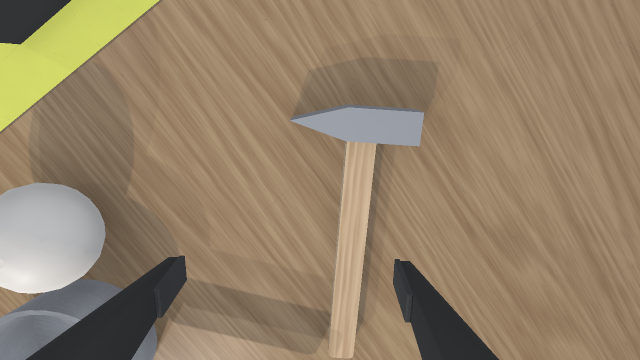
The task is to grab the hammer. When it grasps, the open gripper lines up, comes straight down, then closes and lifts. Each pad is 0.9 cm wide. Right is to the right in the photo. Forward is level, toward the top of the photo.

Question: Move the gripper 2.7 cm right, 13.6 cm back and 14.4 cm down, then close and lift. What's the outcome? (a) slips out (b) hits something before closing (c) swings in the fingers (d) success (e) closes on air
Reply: c
